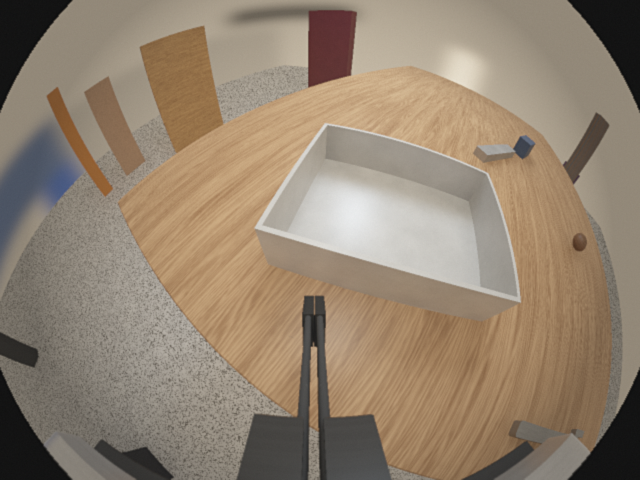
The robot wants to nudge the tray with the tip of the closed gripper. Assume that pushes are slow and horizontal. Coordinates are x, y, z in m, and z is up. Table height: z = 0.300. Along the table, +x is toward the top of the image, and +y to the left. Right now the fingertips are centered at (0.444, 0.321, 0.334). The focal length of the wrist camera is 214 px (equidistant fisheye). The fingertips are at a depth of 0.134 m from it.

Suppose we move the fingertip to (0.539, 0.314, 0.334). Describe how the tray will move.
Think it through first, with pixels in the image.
The push goes from (314, 311) to (323, 202).
In the image, it goes mostly up.
The center of mass is at (401, 214). Projected to the push's height, it's at (406, 203).
The push's line passes left of the center of mass.
Pushing up, left of the center of mass, turns it clockwise.
Answer: It slides, and turns clockwise by about 25° (seen from above).
